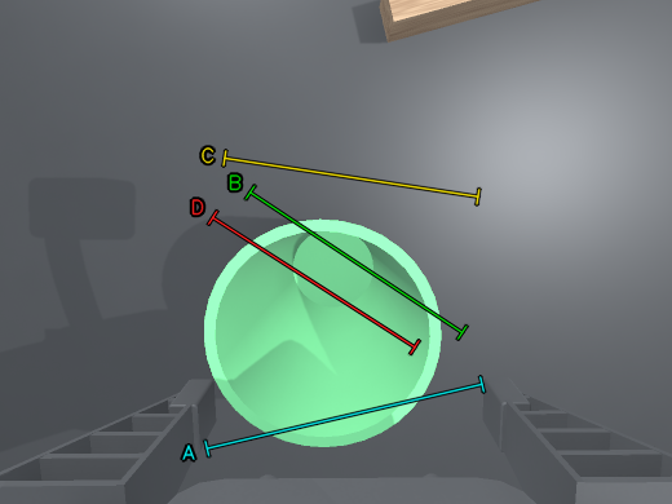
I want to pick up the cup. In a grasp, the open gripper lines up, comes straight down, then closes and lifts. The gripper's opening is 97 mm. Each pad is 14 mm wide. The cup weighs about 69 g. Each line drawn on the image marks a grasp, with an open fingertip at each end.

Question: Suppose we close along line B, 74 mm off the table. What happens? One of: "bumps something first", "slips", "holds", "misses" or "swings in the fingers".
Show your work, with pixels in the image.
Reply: Open fingertips: [250, 192] and [462, 332]
Way in: clear.
The fingers overlap it by 31 mm from their tips.
Width at the pads: 65 mm
Once gripped, the pads press on it about 20° from head-on.
Weight: about 69 g
Center of mass: [329, 290], 21 mm horizontally from the middle of where it's gripped
The pads can hold that.
Answer: holds
